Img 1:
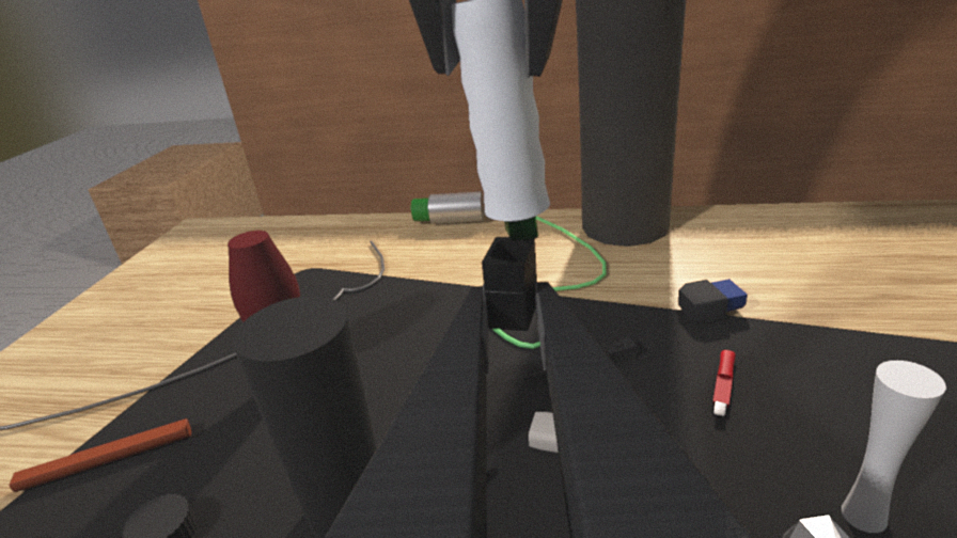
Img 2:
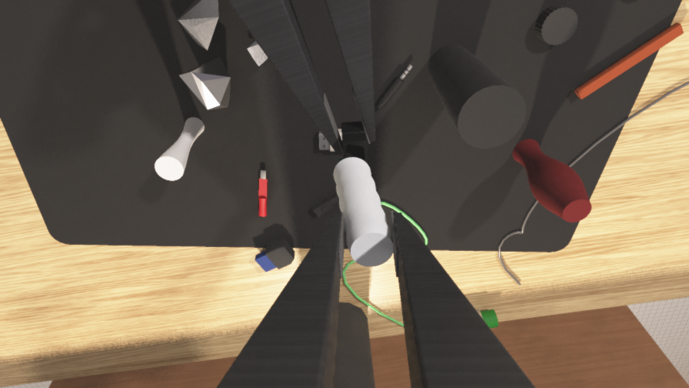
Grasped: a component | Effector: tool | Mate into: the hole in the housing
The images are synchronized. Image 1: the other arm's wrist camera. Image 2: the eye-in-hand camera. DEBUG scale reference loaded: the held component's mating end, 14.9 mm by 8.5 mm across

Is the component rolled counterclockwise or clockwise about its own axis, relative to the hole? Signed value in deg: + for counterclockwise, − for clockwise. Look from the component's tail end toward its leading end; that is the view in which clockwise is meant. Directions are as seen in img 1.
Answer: 23.0
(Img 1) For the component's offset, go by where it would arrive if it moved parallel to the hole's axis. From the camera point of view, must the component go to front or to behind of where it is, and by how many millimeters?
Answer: To front, 1.8 mm
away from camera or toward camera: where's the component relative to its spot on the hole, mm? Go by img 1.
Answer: away from camera, 1.8 mm
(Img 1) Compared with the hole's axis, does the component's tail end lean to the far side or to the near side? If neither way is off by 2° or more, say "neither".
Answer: neither
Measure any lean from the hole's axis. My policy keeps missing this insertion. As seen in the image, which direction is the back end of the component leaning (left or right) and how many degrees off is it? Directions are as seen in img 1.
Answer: Left, 4.6 degrees
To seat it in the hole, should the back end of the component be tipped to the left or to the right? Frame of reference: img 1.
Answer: right
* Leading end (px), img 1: [521, 232]
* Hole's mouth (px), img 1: [509, 249]
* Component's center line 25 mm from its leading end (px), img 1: [509, 155]
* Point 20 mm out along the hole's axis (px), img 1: [504, 189]
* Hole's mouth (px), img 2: [355, 156]
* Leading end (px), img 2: [350, 165]
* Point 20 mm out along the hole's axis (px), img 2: [358, 176]
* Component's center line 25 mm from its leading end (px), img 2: [356, 191]
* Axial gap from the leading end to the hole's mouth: 4.8 mm
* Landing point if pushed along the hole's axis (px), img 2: [349, 161]
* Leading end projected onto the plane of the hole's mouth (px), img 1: [521, 246]
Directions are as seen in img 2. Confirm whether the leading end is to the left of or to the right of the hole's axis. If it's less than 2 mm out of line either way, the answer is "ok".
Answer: Left
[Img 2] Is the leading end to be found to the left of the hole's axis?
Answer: Yes
